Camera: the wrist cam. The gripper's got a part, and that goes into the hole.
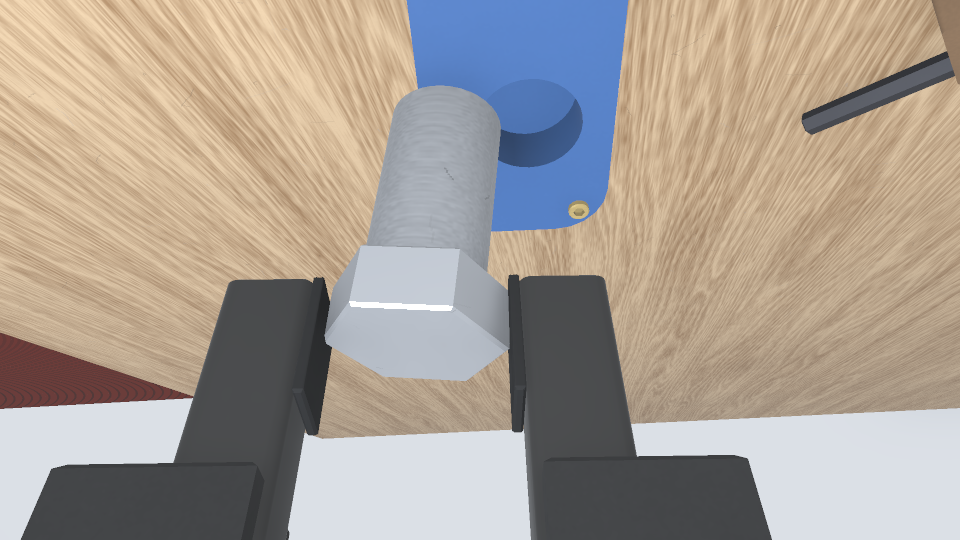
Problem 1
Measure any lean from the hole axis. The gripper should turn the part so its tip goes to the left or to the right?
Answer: So the tip goes to the left.
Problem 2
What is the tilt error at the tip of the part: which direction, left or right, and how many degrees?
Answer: Right, 6°
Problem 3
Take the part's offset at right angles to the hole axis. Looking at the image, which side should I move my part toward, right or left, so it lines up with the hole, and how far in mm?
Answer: Right, 15 mm
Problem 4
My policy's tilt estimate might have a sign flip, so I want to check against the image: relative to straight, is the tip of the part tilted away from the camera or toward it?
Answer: The tip is tilted toward the camera.
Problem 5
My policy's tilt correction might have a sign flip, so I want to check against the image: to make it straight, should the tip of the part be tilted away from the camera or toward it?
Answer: The tip should be tilted away from the camera.
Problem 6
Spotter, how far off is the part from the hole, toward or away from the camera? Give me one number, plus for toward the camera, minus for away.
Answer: +4 mm
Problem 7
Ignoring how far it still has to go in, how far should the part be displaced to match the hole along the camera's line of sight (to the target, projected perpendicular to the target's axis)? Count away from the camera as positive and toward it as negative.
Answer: +4 mm
